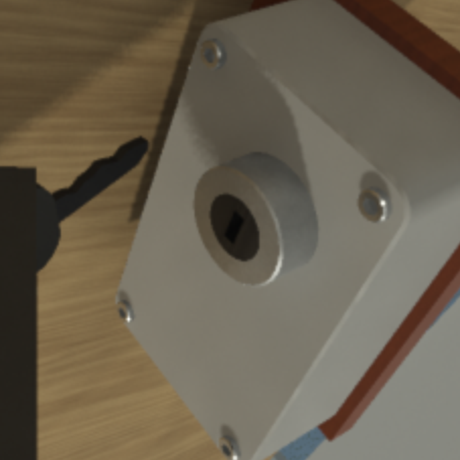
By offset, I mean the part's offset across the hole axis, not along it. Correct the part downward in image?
Yes
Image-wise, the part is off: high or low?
High
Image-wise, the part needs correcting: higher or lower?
Lower
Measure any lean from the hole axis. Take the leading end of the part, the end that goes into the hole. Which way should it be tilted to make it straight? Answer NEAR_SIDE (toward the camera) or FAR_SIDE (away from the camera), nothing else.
FAR_SIDE
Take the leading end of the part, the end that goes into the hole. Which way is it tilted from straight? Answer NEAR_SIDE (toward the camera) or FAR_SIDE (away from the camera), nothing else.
NEAR_SIDE
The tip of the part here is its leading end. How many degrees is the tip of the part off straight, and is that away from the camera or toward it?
6°, toward the camera
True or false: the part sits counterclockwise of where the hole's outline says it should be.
True.
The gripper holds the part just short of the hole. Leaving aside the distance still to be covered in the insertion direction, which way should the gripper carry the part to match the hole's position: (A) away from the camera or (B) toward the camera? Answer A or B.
B
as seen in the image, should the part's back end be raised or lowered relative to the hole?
it should be raised.
